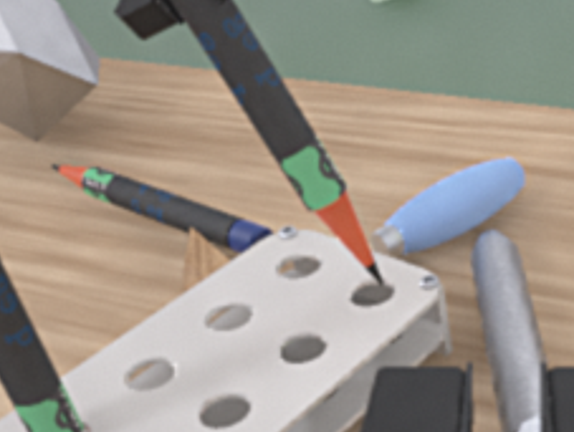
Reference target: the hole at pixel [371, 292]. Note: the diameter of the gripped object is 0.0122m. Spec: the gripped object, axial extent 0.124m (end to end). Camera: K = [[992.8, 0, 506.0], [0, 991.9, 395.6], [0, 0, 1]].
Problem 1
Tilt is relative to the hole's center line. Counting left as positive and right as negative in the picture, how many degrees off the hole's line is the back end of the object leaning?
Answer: 19.6°

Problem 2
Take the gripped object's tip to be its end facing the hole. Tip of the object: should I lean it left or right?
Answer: Left.

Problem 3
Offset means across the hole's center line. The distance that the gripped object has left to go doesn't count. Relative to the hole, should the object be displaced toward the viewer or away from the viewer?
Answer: Away from the viewer

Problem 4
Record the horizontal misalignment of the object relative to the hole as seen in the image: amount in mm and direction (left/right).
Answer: 3.3 mm right

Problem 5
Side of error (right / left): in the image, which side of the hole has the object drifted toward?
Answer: Right

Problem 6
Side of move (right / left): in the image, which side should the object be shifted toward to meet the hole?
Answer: Left

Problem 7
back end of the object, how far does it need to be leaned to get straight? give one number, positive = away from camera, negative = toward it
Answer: -10.5°
